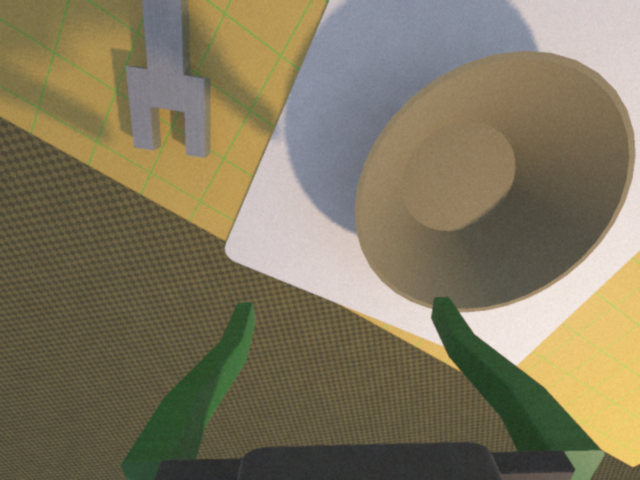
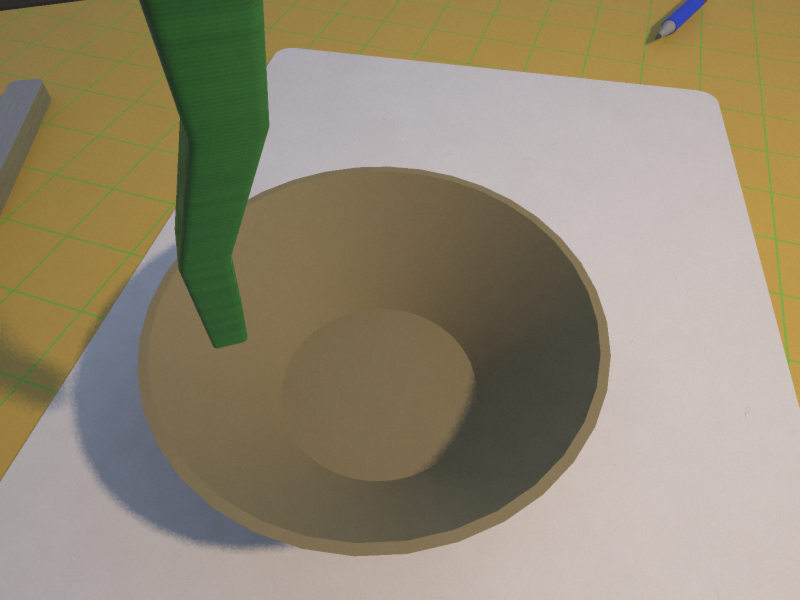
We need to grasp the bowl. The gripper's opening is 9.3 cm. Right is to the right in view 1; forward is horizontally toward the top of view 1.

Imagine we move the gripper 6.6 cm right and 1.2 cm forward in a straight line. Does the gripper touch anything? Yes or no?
No
